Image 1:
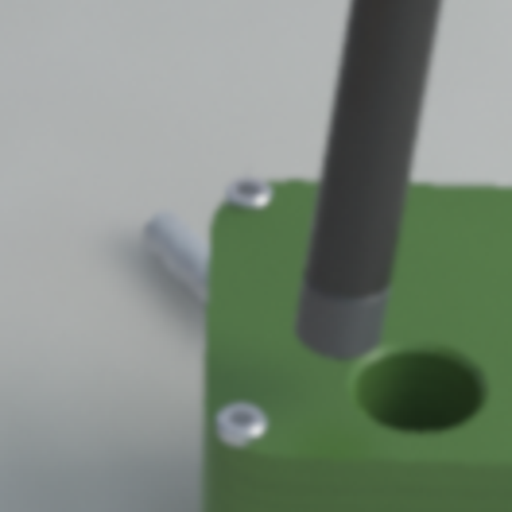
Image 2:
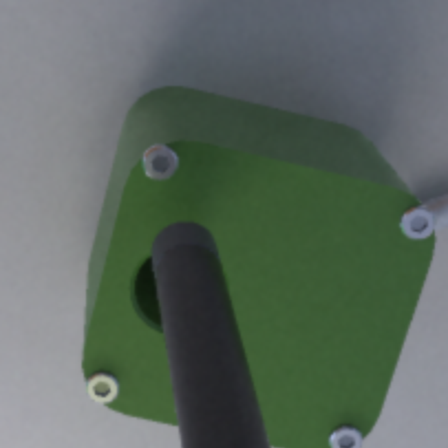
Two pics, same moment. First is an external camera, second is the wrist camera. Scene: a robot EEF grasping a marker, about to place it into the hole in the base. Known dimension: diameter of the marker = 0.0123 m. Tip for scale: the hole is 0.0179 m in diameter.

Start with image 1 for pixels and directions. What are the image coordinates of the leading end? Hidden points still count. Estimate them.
[336, 338]

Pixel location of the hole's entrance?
[418, 386]

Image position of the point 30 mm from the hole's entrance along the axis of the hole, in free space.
[428, 217]

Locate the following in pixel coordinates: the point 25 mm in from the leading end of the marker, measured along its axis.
[363, 188]

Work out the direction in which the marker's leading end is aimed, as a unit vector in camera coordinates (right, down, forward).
[-0.14, 0.87, 0.47]

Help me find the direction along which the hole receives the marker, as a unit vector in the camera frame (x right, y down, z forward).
[-0.04, 0.85, 0.53]

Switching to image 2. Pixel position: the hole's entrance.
[179, 289]

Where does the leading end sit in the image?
[183, 248]

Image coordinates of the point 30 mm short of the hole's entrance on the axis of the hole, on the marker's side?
[187, 349]

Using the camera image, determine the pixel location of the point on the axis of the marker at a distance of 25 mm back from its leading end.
[197, 312]

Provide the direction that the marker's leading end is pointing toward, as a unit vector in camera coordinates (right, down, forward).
[-0.04, -0.42, 0.91]

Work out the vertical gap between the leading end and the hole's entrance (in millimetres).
11

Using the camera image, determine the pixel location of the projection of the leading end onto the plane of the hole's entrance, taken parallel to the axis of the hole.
[180, 231]

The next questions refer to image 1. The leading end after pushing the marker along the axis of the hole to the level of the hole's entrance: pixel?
[333, 397]

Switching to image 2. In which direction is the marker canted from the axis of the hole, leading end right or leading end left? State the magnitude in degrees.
1 deg left

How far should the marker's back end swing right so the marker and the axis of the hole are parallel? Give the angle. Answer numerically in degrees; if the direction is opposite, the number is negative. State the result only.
-1

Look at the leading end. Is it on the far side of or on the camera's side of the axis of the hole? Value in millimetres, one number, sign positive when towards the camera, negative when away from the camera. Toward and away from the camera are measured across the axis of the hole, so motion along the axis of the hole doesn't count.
12

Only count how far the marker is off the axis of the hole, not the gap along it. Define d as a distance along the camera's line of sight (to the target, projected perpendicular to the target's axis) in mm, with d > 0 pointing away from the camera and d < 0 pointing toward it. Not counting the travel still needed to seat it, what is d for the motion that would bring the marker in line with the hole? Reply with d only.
12

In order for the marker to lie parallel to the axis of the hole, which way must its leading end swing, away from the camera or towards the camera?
Away
